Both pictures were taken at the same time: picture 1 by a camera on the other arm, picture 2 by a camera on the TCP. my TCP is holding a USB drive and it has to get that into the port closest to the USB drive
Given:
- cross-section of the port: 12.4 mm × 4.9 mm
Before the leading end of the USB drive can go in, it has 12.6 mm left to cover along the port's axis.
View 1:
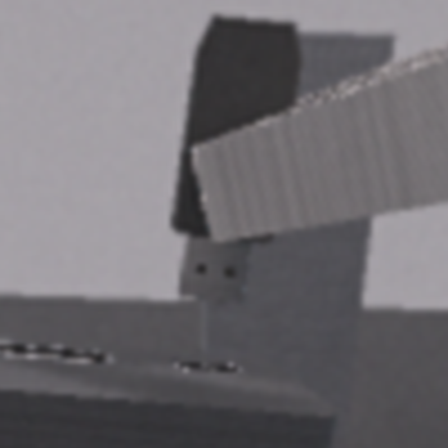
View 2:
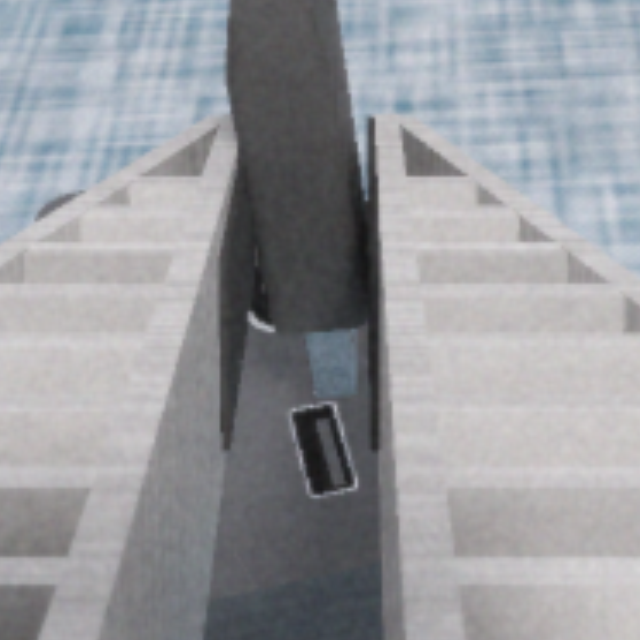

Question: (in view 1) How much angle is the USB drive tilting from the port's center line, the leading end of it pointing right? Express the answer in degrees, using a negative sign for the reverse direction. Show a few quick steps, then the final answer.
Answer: Leading end at [209, 297]
30 mm back along its center line: [235, 133]
If it were straight, that would be at [241, 133]
The difference has a component of 5.0 px left
At about 5.64 px/mm, that's 5.0 / 5.64 = 0.9 mm
Its rear end leans asin(0.9 / 30) = 2° that way, so its leading end points right
Final answer: +2
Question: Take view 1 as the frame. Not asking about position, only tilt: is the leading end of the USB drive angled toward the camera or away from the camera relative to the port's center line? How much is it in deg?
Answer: Away, 4 degrees
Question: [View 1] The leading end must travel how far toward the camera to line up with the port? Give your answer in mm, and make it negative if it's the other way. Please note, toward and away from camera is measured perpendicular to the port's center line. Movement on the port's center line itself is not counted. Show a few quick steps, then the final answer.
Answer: View 1: leading end at [209, 297], port at [207, 367]
View 2: leading end at [336, 357], port at [322, 448]
Let g be the gap along the axis, d the offset away from view 1's camera, and s the offset to the right in view 1
s ≈ -2.0 mm
In view 1 it looks 12.8 mm out along the axis: 0.98 g + 0.21 d = 12.8
In view 2 it looks 2.5 mm across the axis (right is positive): 0.98 d - 0.21 s = 2.5
Solving: g = 12.6 mm, d = 2.1 mm
Final answer: +2.1
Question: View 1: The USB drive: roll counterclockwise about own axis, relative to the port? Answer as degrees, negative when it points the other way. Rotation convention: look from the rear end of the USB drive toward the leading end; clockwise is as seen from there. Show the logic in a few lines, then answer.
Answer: Across its leading end, its midline runs from [177, 294] to [241, 301]
Matched to the port, that would run from [179, 296] to [240, 299]
So it's rolled about 13° clockwise
Final answer: -13
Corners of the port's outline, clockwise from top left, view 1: [172, 361], [234, 366], [242, 373], [180, 367]
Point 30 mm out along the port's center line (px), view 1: [238, 207]
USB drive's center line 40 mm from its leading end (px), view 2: [285, 56]
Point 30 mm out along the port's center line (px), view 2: [303, 252]
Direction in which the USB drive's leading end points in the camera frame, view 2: [0.12, 0.82, 0.57]
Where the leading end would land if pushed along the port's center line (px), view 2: [343, 435]
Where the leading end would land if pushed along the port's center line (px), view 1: [197, 363]
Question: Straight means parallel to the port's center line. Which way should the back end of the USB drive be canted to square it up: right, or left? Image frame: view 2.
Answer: It should be canted right.
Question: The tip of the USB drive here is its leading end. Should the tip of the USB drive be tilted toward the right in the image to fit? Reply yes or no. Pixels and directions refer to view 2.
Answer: no
